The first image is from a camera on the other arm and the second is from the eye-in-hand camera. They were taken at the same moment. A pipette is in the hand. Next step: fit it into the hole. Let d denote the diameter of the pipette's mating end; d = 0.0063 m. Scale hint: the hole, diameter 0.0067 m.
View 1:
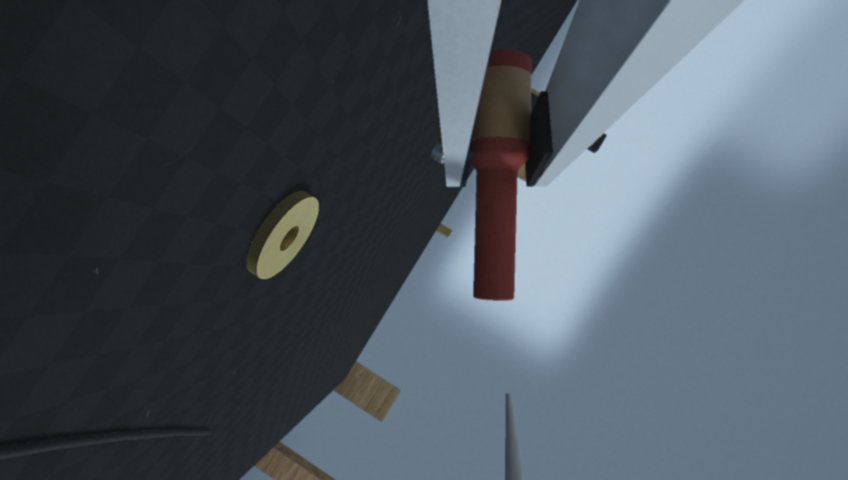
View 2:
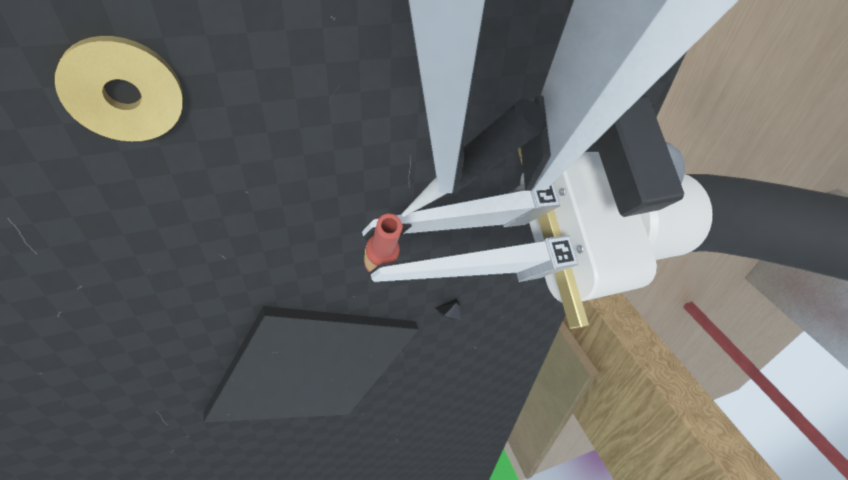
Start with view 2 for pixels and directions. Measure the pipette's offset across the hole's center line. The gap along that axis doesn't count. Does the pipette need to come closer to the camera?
No.
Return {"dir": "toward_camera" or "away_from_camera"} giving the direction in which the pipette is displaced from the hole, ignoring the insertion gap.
{"dir": "toward_camera"}
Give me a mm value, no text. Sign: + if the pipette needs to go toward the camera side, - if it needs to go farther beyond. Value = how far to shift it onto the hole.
-2.4
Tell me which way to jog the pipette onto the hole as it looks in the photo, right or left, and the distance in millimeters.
Left, 3.8 millimeters
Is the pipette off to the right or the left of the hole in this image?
The right
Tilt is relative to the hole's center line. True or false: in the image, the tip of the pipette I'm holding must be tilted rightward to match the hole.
True
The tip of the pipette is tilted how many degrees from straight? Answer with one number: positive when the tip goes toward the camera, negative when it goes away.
+7°
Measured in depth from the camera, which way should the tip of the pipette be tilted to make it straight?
Away from the camera
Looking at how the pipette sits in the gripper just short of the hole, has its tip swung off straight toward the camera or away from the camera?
Its tip has swung 7° toward the camera.
